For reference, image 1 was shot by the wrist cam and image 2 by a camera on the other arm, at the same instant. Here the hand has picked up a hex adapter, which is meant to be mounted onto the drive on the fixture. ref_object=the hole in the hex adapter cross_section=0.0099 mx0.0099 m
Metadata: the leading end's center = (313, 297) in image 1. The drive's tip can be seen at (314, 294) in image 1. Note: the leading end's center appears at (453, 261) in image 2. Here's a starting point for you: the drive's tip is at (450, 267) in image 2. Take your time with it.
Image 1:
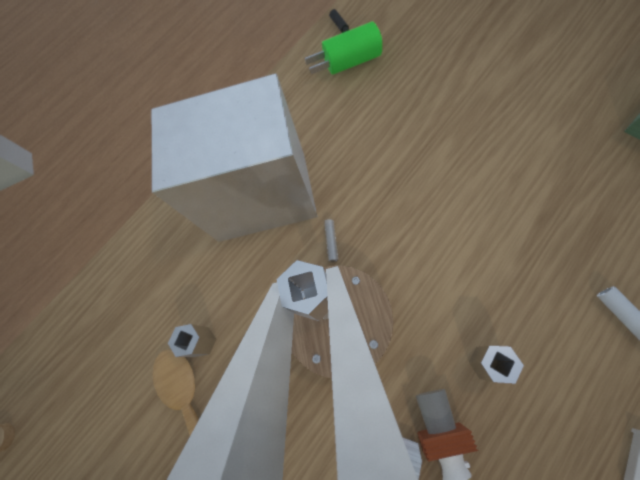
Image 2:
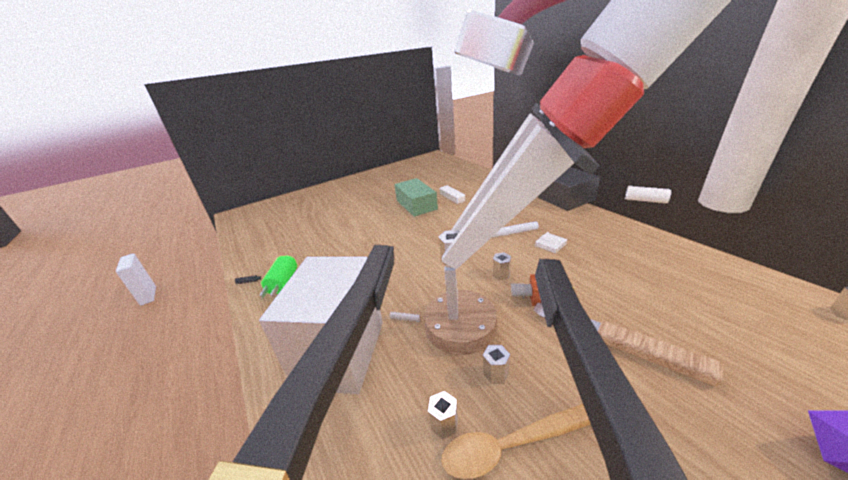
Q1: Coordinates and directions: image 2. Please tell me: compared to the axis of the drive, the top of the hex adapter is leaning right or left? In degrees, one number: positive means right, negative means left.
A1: 0

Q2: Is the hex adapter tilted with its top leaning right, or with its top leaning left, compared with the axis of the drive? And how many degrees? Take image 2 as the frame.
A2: 0°
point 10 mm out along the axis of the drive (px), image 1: (310, 289)
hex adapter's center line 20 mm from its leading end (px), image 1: (305, 289)
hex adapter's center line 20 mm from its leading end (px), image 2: (451, 241)
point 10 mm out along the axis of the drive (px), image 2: (449, 257)
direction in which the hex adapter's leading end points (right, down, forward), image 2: [0.10, 0.84, 0.53]
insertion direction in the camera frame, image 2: [0.10, 0.85, 0.52]
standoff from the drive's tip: 6 mm
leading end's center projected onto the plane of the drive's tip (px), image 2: (453, 266)
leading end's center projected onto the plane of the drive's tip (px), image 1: (316, 299)

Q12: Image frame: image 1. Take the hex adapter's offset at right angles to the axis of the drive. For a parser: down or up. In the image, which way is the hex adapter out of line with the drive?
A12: down

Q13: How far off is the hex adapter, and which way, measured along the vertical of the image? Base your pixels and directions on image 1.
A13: 3 mm toward the bottom
